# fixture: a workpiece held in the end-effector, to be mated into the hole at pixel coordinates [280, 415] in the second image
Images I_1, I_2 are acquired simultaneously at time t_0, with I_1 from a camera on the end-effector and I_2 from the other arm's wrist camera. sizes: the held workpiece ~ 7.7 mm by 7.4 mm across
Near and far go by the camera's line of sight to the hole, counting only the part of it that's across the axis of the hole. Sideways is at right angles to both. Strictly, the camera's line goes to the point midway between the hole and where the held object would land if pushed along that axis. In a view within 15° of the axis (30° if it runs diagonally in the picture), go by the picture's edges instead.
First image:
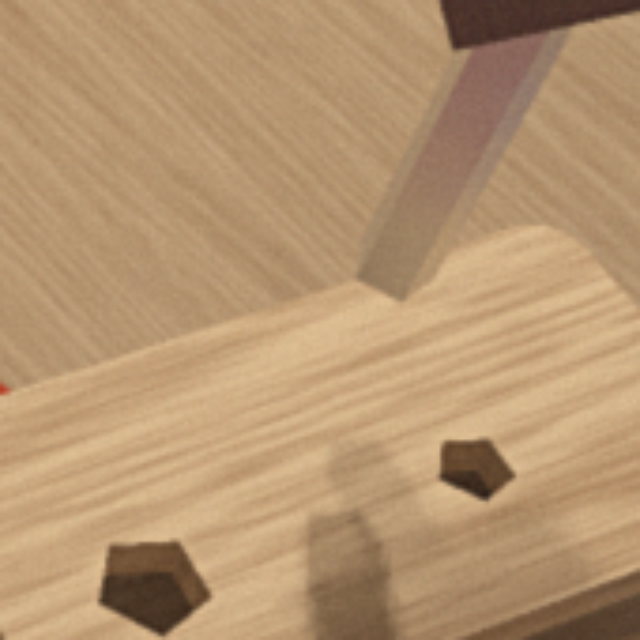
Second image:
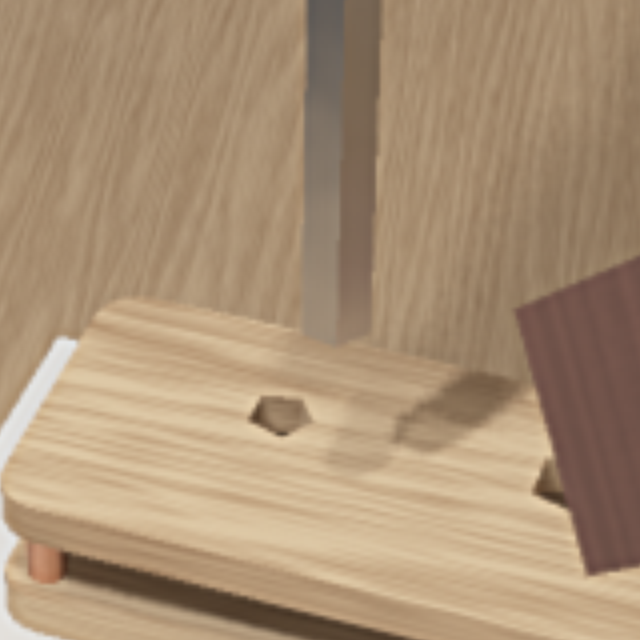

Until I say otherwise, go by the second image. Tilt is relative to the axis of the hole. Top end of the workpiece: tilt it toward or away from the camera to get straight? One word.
toward
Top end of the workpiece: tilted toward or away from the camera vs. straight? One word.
away
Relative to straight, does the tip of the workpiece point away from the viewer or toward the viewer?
toward
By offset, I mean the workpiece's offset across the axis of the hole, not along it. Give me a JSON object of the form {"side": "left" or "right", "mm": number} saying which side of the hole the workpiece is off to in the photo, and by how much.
{"side": "right", "mm": 5.8}
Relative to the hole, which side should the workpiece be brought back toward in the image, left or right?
Left
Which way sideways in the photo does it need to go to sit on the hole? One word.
left
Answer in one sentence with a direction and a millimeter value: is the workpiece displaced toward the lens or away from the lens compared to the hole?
It is displaced 12.6 mm toward the lens.
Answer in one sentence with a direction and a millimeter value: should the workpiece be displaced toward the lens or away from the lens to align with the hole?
It should be displaced 12.6 mm away from the lens.
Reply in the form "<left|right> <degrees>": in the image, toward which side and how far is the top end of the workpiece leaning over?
left 2
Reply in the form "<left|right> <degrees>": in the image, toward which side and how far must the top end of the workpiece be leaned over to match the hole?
right 2
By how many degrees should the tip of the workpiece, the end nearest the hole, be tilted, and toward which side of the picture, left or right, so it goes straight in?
2° to the left
